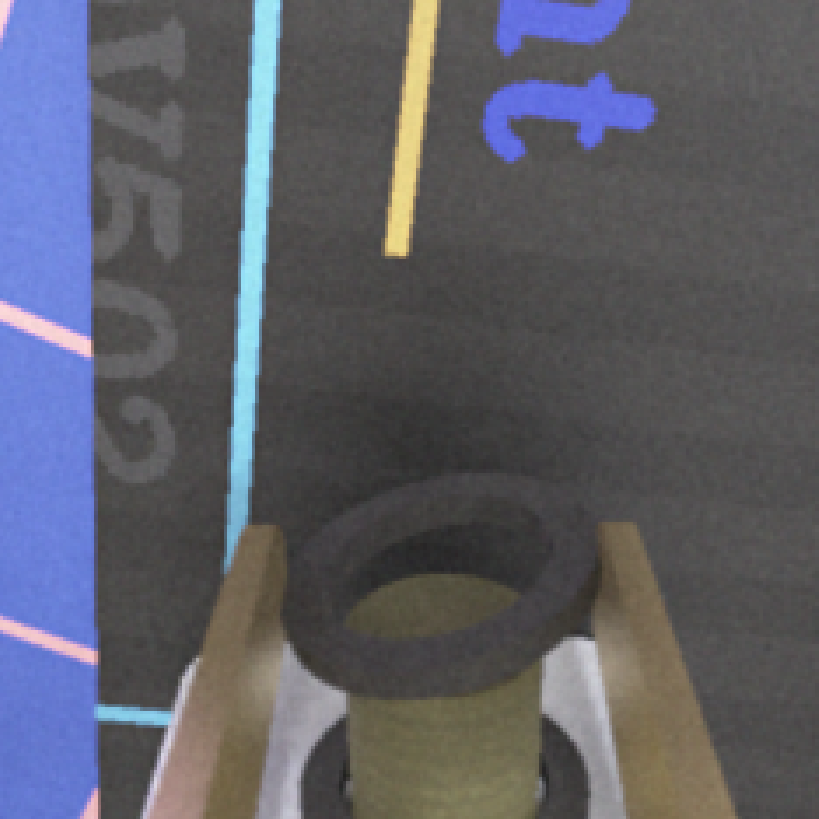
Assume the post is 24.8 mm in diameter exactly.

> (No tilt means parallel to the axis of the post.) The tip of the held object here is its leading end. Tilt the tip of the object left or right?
Left
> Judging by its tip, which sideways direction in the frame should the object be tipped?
Left
